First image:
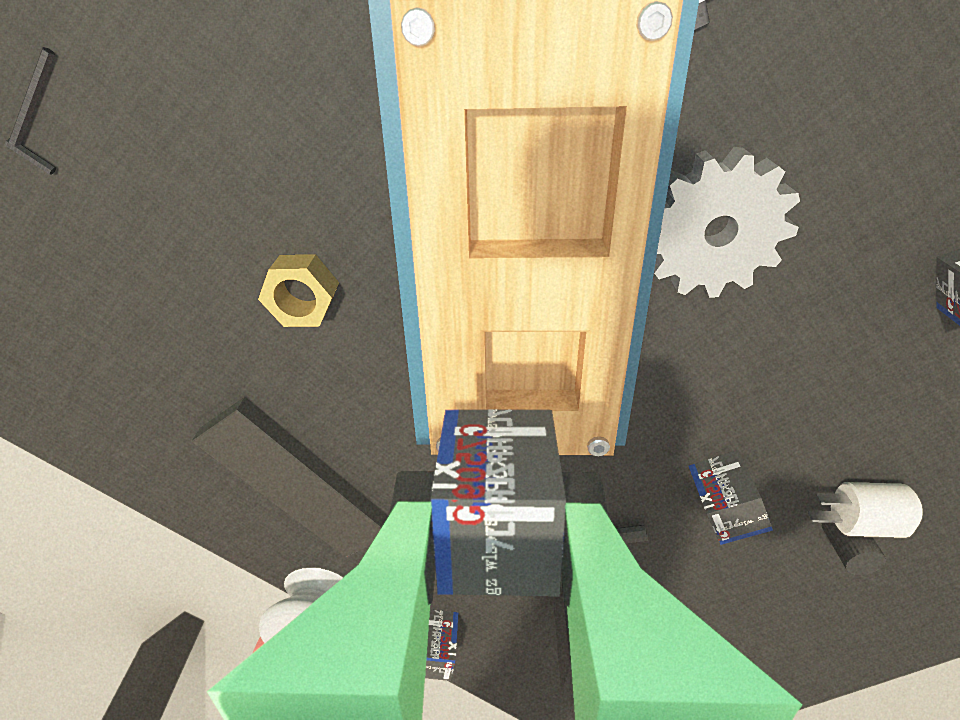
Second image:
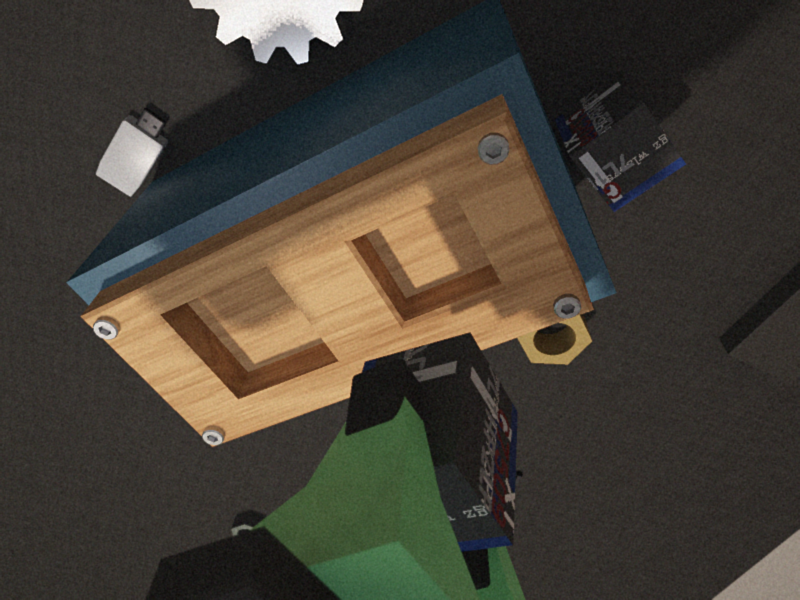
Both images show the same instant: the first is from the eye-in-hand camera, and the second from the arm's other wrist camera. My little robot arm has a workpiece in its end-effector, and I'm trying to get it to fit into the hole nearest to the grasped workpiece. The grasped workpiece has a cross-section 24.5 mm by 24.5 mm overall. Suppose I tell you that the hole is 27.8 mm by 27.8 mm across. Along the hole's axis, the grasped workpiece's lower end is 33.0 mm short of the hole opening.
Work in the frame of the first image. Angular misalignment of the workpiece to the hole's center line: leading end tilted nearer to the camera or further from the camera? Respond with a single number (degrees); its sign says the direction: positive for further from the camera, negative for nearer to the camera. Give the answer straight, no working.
7
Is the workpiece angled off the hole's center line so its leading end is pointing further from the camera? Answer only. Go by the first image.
yes
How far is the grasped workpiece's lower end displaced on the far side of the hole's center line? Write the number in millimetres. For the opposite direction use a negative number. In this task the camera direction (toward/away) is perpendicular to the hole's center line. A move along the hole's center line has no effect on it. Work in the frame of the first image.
-1.5
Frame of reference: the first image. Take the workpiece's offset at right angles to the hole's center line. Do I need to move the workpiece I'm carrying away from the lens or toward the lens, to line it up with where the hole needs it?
I need to move it away from the lens.
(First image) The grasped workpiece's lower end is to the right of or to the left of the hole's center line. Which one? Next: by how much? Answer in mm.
left, 10.1 mm
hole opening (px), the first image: (533, 375)
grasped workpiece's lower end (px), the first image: (498, 453)
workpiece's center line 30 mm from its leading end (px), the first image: (498, 545)
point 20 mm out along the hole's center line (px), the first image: (537, 421)
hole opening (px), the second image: (427, 265)
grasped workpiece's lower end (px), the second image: (441, 386)
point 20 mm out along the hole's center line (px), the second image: (425, 313)
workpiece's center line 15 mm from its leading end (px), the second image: (433, 442)
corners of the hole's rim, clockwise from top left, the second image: (350, 242), (454, 196), (502, 286), (404, 324)
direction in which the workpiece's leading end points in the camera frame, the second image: [0.16, -0.63, 0.76]
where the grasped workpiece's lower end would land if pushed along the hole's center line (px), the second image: (441, 296)
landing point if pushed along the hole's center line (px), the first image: (498, 372)
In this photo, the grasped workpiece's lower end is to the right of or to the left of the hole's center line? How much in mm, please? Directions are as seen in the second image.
right, 3.7 mm
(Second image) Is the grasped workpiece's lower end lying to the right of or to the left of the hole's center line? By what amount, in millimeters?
right, 3.7 mm
